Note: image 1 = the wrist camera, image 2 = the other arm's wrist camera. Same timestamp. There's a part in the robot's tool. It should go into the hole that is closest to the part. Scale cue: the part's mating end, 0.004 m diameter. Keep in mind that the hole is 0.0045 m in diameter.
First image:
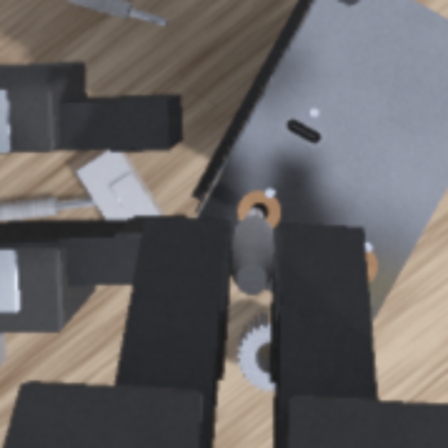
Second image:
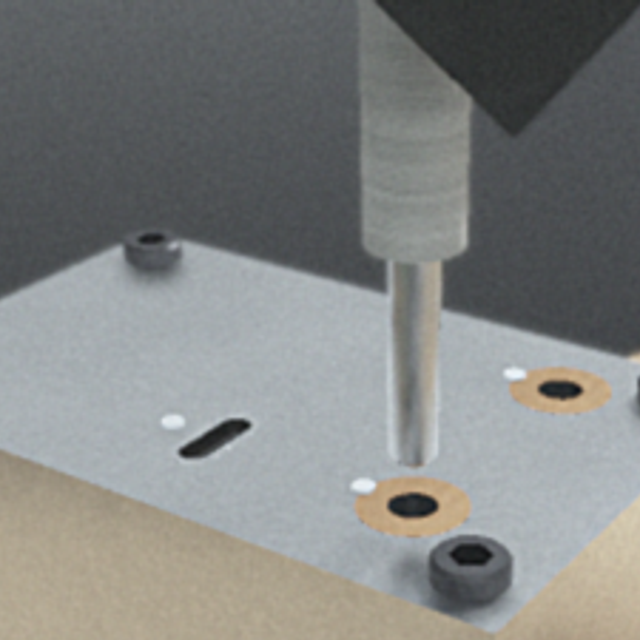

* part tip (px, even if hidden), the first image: (254, 216)
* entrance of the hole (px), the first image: (259, 211)
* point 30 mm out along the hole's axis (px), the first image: (258, 242)
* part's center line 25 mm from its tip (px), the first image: (253, 242)
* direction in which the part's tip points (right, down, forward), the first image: [0.01, 0.00, 1.00]
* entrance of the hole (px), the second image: (412, 506)
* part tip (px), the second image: (413, 458)
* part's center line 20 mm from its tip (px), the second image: (414, 216)
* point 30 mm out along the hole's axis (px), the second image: (415, 143)
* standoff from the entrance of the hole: 5.0 mm
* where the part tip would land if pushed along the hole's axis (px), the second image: (413, 512)
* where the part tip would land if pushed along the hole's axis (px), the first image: (254, 212)

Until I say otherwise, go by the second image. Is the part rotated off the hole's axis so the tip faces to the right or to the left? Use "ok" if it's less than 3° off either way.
ok

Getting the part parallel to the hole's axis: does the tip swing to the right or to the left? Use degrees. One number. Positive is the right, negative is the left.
0
